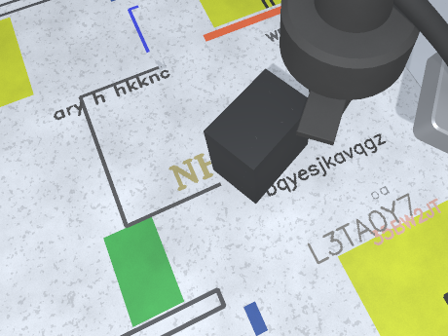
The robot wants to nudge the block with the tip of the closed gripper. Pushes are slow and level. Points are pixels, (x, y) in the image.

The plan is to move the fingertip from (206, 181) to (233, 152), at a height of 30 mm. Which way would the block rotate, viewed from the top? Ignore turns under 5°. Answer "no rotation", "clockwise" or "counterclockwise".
clockwise
